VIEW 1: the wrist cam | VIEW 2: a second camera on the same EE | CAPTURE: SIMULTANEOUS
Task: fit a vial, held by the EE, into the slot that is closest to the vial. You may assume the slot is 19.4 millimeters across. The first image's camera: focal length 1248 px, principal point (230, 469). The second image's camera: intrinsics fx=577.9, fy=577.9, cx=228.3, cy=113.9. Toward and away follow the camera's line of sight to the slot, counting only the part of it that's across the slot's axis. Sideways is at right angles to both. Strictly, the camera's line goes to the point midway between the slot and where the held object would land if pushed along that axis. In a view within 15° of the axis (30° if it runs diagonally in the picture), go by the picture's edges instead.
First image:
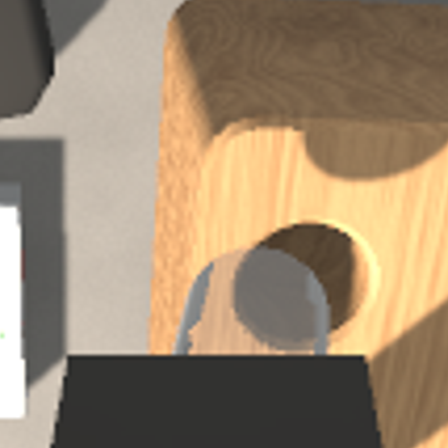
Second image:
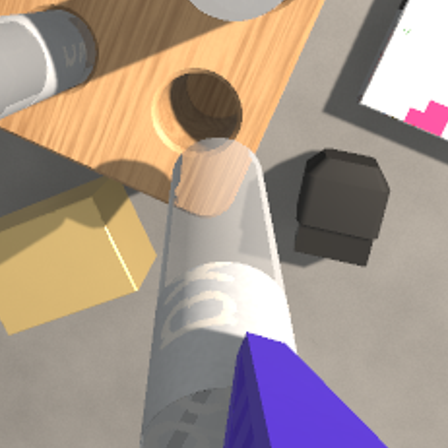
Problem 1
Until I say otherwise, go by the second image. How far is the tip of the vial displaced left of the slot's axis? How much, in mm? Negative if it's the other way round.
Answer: -11.1
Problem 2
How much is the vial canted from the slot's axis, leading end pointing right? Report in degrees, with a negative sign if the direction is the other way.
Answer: -13
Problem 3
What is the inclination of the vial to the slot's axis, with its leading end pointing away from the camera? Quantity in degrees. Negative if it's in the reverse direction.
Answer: -3
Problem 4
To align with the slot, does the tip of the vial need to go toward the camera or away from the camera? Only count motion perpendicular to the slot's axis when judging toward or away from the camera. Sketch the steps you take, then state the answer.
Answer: The second image: leading end at (217, 176), slot at (196, 113)
The first image: leading end at (256, 313), slot at (305, 287)
Let g be the gap along the axis, d the offset away from the second image's camera, and s the offset to the right in the second image
s ≈ 11.1 mm
In the second image it looks 7.4 mm out along the axis: 0.28 g + 0.95 d - 0.14 s = 7.4
In the first image it looks 0.7 mm out along the axis: 0.5 g - 0.73 d - 0.47 s = 0.7
Solving: g = 17.9 mm, d = 4.2 mm
Answer: toward
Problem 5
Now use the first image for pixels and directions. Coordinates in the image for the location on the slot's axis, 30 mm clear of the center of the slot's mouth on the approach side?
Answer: (348, 401)
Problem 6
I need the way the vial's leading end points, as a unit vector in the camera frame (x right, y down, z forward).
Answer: [0.07, -0.50, 0.86]
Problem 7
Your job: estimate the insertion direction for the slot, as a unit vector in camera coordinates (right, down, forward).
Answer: [-0.13, -0.59, 0.80]
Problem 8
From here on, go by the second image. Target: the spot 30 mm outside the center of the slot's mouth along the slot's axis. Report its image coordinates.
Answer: (167, 149)
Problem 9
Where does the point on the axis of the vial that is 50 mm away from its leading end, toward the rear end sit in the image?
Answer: (223, 363)
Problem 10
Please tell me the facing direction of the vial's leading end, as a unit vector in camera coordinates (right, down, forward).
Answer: [-0.04, -0.38, 0.93]
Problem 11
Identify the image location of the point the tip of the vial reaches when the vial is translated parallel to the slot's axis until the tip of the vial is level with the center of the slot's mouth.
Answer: (228, 152)
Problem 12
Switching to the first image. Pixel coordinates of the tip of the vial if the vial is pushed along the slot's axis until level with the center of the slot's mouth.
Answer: (238, 251)
